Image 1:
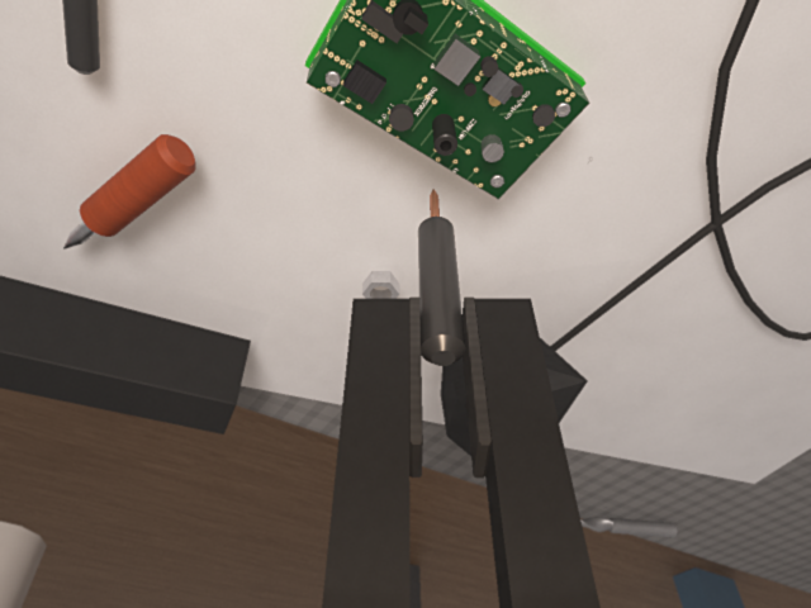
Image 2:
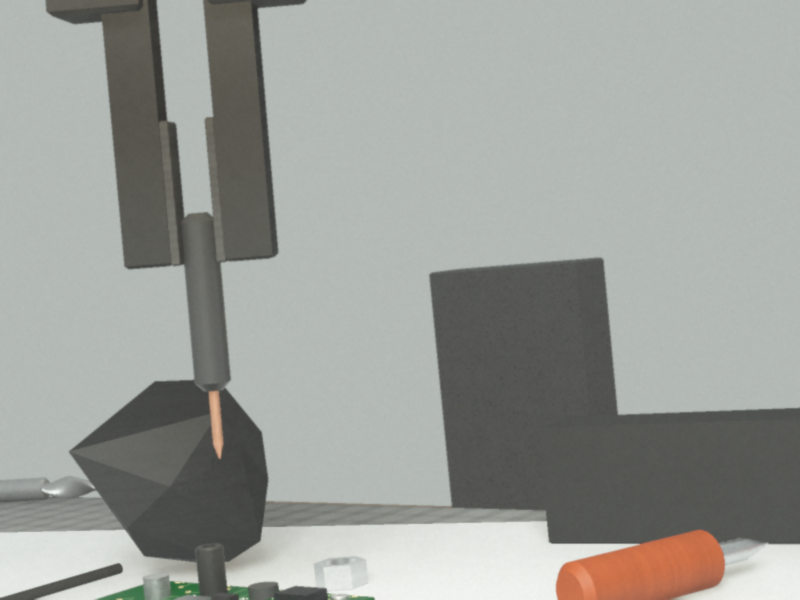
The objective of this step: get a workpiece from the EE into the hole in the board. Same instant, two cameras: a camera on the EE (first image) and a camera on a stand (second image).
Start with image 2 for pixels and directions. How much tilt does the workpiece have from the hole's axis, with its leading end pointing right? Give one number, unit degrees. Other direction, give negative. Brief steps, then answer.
Leading end at [219, 458]
50 mm back along its center line: [200, 241]
If it were straight, that would be at [197, 241]
The difference has a component of 3.2 px right
At about 4.41 px/mm, that's 3.2 / 4.41 = 0.7 mm
Its back end leans asin(0.7 / 50) = 1° that way, so its leading end points left
Answer: -1
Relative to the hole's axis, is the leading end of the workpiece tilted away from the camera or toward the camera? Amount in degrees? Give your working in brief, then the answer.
If it were straight, the workpiece would be seen about 83° from end-on
It's seen about 81° from end-on
Its back end leans 83 - 81 = 2° toward the camera, so its leading end points away from the camera
Answer: 2° away
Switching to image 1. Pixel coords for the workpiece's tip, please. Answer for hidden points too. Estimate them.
[433, 189]
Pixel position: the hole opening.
[445, 145]
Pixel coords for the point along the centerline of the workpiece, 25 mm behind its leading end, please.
[437, 250]
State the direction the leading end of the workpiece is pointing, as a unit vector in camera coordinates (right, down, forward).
[0.00, -0.69, 0.73]
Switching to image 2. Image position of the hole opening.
[208, 546]
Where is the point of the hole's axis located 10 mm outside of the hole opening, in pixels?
[204, 503]
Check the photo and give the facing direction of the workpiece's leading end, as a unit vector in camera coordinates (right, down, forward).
[0.08, 0.99, 0.07]
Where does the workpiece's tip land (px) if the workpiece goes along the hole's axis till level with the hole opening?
[228, 543]
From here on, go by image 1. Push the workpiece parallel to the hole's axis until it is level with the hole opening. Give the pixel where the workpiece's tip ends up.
[429, 148]
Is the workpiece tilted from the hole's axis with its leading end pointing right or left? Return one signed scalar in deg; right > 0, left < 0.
1
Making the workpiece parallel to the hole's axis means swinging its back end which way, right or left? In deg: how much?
1° right
